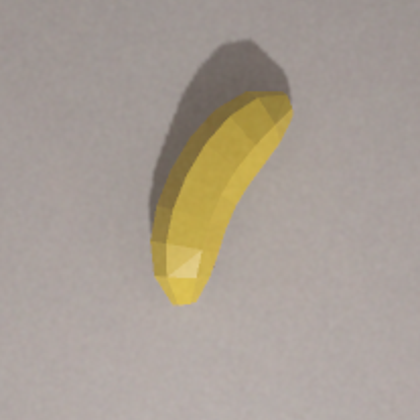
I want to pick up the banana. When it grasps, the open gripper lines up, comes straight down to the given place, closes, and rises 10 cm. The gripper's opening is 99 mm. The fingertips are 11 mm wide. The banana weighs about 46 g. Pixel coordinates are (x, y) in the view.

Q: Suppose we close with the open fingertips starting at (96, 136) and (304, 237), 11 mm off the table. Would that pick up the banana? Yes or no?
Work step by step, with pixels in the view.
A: Way in: clear.
The fingers overlap it by 17 mm from their tips.
Width at the pads: 31 mm
Once gripped, the pads press on it head-on.
Weight: about 46 g
Center of mass: (210, 192), 3 mm horizontally from the middle of where it's gripped
The pads can hold that.
Answer: Yes
